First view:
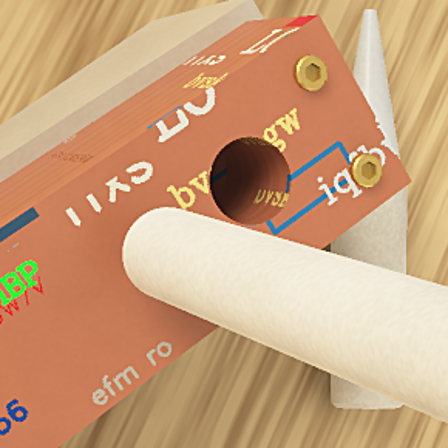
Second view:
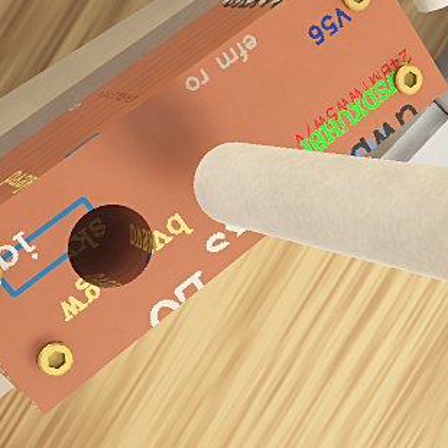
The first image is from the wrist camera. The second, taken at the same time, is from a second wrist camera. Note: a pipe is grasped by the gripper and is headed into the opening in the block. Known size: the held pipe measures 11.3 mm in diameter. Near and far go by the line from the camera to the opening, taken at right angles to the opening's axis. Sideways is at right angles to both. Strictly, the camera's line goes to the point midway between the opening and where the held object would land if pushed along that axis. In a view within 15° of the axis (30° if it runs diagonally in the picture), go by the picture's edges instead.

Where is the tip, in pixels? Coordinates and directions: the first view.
[167, 253]
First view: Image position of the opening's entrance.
[251, 181]
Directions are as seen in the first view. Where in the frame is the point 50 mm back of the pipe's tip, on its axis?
[365, 324]
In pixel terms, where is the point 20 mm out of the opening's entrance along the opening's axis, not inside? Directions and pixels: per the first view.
[319, 189]
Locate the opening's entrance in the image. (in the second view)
[111, 246]
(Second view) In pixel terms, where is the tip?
[234, 183]
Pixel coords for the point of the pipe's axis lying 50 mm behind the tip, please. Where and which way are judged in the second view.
[405, 215]
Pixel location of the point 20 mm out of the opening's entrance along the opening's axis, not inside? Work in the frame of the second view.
[160, 270]
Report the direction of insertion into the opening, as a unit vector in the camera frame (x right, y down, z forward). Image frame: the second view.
[-0.57, -0.12, 0.81]
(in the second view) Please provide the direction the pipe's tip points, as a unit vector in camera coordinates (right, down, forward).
[-0.56, -0.07, 0.82]
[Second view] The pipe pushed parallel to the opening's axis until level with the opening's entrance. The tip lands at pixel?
[212, 177]
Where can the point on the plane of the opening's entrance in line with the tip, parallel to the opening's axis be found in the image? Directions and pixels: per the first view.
[144, 247]
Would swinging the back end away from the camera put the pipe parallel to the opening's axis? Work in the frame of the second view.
yes
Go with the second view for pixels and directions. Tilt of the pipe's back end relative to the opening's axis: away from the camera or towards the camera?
towards
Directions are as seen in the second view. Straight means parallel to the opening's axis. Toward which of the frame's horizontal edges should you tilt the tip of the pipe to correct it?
Toward the top edge
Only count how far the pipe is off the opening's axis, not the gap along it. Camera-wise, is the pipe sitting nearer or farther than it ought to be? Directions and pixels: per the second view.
farther
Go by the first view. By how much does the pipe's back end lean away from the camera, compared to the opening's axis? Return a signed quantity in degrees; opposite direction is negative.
1
